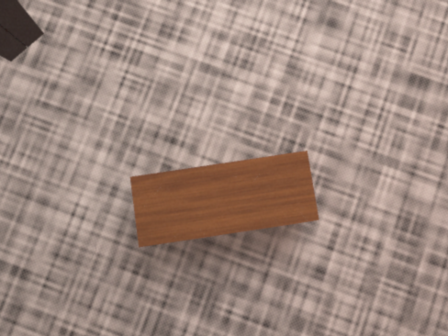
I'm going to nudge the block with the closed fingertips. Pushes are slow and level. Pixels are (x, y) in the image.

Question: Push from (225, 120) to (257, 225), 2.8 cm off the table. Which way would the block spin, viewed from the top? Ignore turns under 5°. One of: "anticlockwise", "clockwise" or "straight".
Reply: clockwise
